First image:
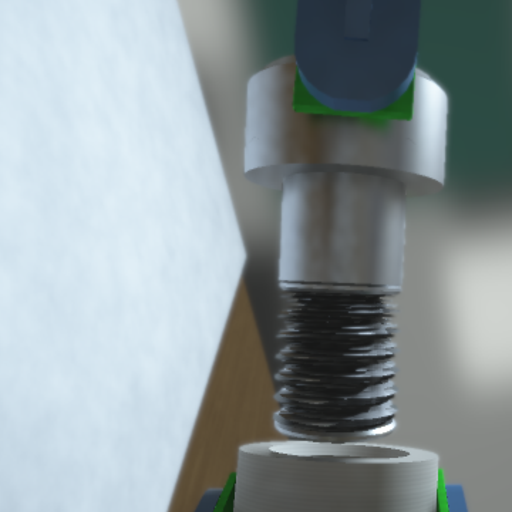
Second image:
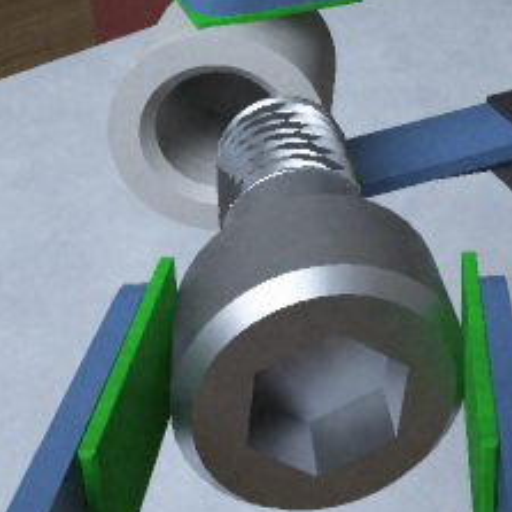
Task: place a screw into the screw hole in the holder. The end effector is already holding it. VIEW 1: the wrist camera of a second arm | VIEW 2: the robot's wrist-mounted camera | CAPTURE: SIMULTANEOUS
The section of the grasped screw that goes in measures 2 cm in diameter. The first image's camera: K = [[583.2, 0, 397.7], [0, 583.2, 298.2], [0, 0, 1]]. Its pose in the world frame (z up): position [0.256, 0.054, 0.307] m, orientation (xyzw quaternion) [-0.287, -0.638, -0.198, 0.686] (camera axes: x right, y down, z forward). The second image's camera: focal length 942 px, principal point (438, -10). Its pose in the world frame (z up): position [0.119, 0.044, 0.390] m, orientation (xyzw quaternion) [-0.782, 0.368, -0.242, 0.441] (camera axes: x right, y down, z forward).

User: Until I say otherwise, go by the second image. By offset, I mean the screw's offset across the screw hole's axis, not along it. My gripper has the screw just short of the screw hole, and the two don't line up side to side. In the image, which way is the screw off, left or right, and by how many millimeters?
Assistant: Right, 9.9 mm
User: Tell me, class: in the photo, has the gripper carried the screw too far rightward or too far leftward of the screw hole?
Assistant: It has carried it too far rightward.
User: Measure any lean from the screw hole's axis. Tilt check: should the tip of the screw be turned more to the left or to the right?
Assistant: right
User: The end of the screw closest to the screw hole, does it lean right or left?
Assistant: It leans left.
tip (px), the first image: (335, 427)
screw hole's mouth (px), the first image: (340, 450)
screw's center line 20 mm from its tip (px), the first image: (340, 302)
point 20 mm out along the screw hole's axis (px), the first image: (347, 336)
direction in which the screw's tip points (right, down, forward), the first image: [-0.04, 1.00, 0.02]
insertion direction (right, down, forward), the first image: [-0.05, 0.99, -0.16]
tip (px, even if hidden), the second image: (281, 150)
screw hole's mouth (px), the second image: (218, 136)
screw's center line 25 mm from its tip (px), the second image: (298, 243)
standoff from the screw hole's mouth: 4.5 mm
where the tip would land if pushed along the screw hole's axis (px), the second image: (284, 137)
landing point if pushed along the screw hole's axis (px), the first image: (333, 456)
